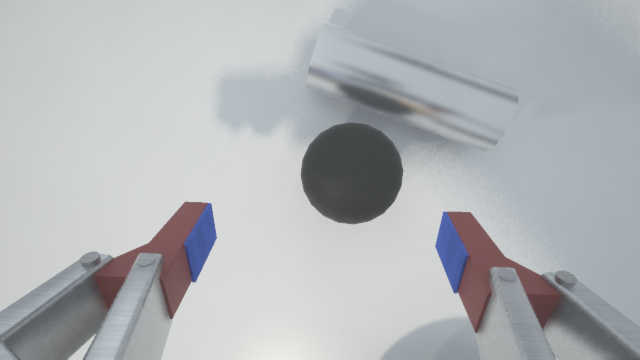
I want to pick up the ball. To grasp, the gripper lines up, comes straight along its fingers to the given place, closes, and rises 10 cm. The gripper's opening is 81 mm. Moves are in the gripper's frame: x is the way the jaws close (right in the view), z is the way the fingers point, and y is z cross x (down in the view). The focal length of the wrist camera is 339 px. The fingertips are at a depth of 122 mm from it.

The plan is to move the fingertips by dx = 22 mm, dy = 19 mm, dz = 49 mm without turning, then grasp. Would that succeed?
Yes.

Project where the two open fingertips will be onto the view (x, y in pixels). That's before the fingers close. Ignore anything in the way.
(290, 196) and (449, 202)

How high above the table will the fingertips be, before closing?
15 mm

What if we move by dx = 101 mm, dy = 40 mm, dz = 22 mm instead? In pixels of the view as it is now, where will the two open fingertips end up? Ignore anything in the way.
(451, 270) and (626, 277)

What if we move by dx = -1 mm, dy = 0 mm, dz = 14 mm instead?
(222, 200) and (426, 207)

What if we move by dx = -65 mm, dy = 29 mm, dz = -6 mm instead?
(56, 282) and (261, 291)
